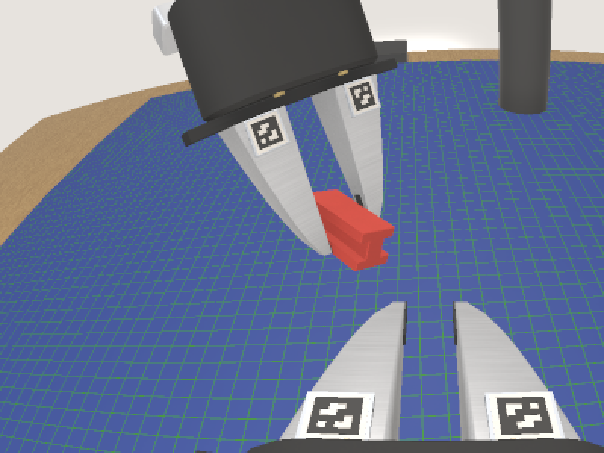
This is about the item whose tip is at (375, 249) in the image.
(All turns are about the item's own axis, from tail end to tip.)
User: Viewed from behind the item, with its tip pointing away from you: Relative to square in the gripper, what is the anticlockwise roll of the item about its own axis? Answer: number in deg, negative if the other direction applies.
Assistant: +18.8

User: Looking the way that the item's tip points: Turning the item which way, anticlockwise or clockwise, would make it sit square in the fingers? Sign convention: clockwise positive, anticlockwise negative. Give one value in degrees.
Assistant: +18.8

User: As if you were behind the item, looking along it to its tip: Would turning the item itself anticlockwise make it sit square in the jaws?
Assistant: No

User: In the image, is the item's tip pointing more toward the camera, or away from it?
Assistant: Toward
